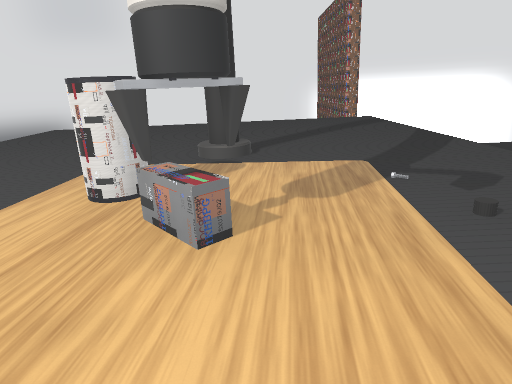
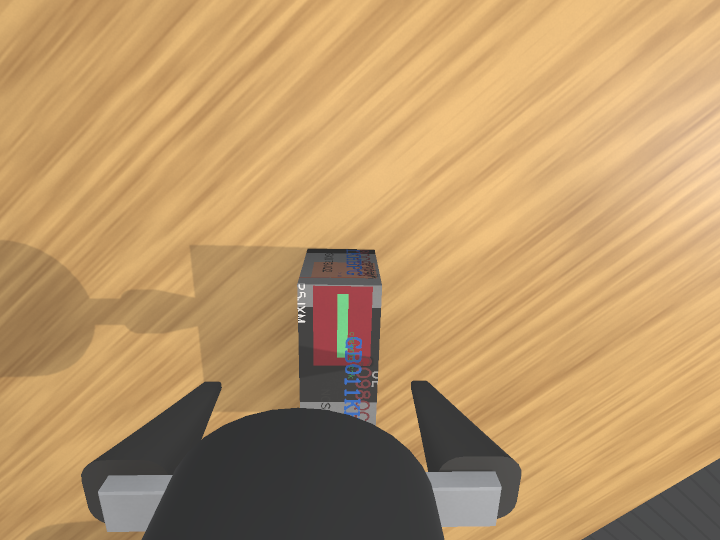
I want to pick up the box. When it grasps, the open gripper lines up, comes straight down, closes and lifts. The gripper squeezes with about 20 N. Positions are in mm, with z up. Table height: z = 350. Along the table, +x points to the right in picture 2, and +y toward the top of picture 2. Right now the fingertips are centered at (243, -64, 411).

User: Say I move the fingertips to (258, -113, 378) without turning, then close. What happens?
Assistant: It's held firmly, and lifts cleanly.

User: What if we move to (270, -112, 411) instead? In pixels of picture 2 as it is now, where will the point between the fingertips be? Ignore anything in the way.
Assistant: (390, 488)

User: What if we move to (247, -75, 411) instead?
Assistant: (330, 408)

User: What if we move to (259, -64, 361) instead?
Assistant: (358, 322)

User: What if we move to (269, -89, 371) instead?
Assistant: (380, 379)

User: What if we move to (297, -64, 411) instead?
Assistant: (469, 382)

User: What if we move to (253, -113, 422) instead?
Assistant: (346, 514)

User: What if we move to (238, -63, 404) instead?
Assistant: (305, 369)
